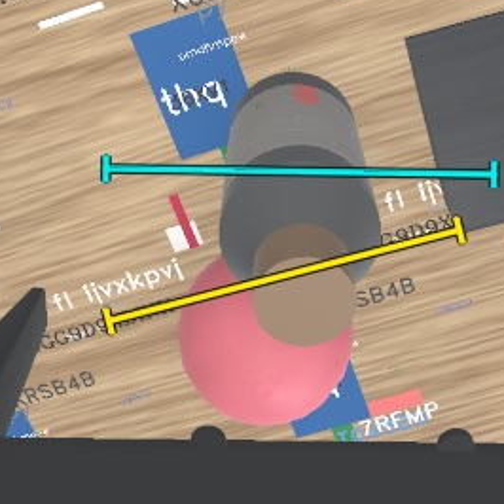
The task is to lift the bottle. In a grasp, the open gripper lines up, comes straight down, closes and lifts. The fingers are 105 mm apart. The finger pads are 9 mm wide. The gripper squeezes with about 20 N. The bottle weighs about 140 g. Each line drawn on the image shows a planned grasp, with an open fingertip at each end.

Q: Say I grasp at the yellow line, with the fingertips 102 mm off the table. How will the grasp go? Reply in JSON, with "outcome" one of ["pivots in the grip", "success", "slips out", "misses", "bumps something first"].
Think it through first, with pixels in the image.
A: Open fingertips: (108, 321) and (459, 230)
Way in: clear.
The fingers overlap it by 17 mm from their tips.
Width at the pads: 28 mm
Once gripped, the pads press on it head-on.
Weight: about 140 g
Center of mass: (296, 187), 1 mm horizontally from the middle of where it's gripped
The pads can hold that.
Answer: {"outcome": "success"}
